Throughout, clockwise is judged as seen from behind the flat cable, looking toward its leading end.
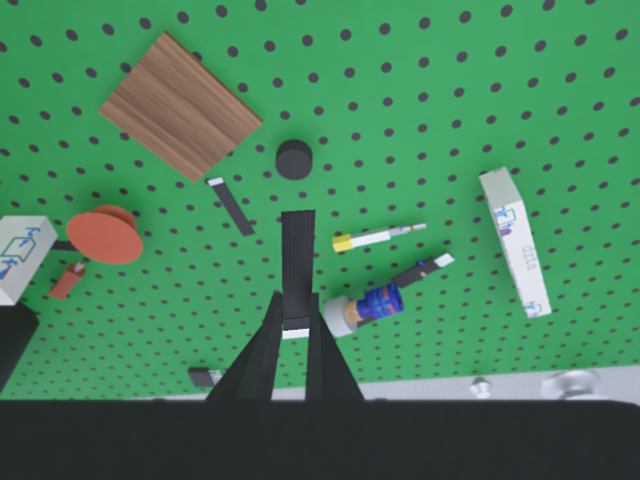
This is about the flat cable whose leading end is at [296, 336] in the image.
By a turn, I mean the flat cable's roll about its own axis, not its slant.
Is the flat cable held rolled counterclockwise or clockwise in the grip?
counterclockwise
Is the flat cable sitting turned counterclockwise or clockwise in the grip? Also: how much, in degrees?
9° counterclockwise
